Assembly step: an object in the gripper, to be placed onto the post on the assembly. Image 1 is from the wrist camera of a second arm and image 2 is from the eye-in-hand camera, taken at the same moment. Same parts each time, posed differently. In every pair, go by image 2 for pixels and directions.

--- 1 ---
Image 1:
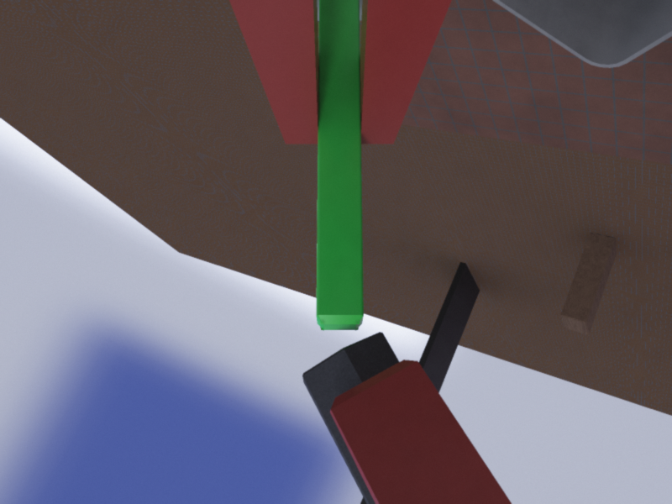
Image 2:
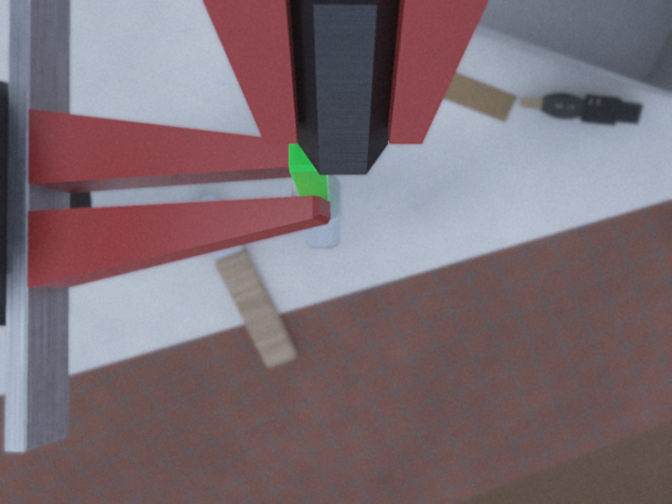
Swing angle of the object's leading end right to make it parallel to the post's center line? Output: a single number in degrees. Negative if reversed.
0
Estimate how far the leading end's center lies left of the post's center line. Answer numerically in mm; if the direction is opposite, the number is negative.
-5.9
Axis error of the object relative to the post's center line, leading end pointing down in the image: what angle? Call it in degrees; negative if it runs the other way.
29
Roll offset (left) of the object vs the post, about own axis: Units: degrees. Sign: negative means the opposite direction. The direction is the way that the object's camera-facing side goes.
2
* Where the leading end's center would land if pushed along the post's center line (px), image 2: (342, 149)
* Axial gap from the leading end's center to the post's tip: 3.1 mm

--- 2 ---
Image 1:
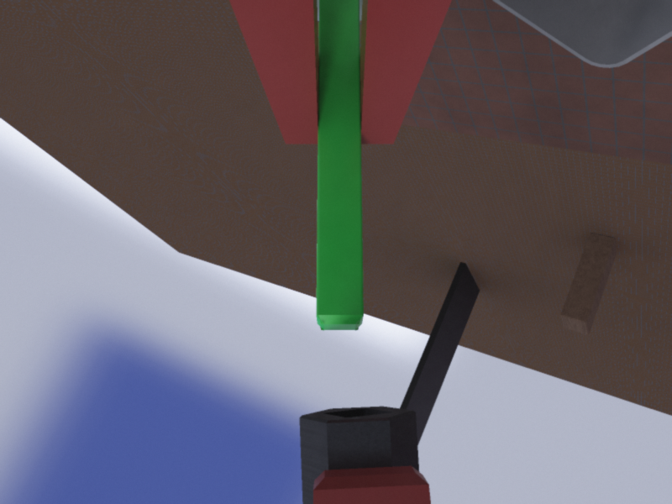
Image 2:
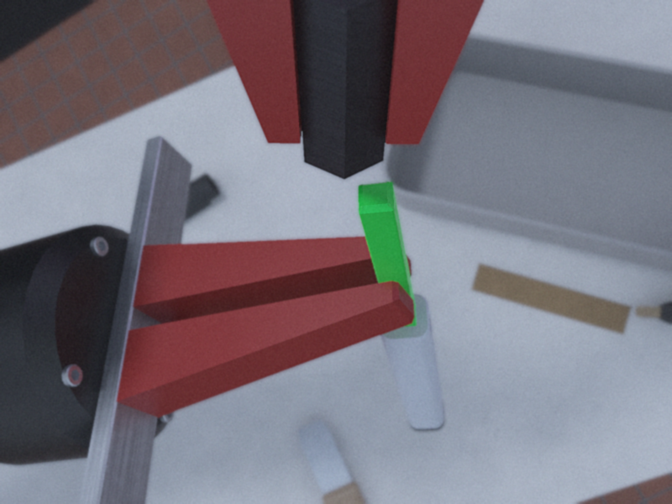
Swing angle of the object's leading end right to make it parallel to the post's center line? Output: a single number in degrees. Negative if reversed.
11
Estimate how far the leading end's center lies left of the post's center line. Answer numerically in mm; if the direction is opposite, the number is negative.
3.2
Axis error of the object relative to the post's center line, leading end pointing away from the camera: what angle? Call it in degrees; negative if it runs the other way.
-1
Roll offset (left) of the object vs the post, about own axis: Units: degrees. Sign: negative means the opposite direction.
28
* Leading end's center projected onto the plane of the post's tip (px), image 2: (354, 186)
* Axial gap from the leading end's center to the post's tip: 11.7 mm
